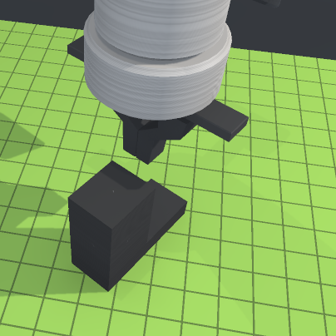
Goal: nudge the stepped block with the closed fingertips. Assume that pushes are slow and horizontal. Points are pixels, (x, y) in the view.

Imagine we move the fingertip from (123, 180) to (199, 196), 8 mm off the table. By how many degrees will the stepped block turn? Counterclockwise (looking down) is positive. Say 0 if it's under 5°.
-28
